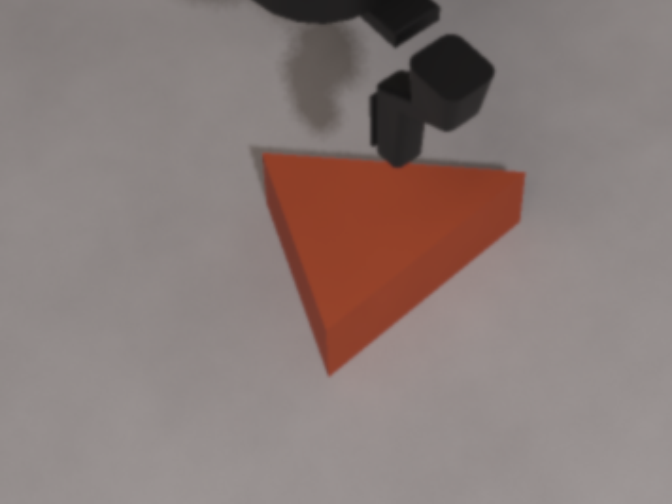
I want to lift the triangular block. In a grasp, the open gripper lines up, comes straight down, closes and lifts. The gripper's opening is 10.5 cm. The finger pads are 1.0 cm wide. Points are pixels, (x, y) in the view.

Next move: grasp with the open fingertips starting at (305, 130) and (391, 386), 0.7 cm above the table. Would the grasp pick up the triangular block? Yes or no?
Yes
